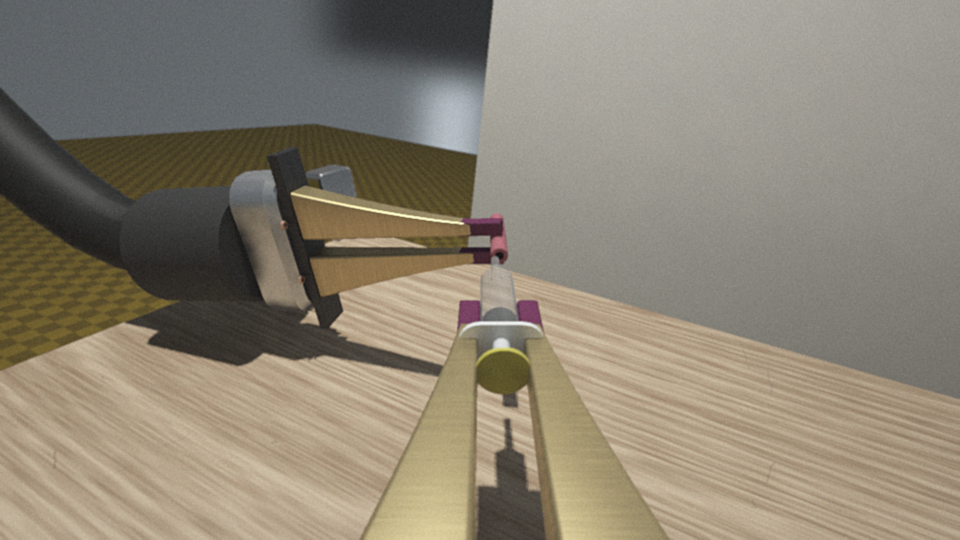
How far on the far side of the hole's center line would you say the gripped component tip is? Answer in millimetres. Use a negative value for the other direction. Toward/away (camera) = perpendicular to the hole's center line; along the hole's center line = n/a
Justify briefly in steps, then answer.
Tip at (494, 259), hole at (499, 255)
Gap along the axis ≈ 8.7 mm
Pushed straight in, it lands at (494, 251)
Its miss has a component of 4.4 px nearer to the camera
Scale that way ≈ 1.8 px/mm
Offset = 4.4 / 1.8 = 2.4 mm
So: -2.4

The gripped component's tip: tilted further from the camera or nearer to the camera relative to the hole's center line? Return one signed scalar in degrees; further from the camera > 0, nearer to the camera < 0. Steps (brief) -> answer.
Tip at (494, 259)
50 mm back along its center line: (499, 314)
If it were straight, that would be at (498, 317)
The difference has a component of 2.8 px nearer to the camera
At about 2.2 px/mm, that's 2.8 / 2.2 = 1.3 mm
Its rear end leans asin(1.3 / 50) = 1° that way, so its tip points further from the camera
So: 1

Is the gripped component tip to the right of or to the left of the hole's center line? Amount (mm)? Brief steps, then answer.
Tip at (494, 259), hole at (499, 255)
Gap along the axis ≈ 8.7 mm
Pushed straight in, it lands at (494, 251)
Its miss has a component of 4.7 px to the left
Scale that way ≈ 1.99 px/mm
Offset = 4.7 / 1.99 = 2.4 mm
So: 2.4 mm left
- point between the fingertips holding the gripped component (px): (498, 307)
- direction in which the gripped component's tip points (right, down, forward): [0.00, -0.44, 0.90]
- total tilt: 1 deg
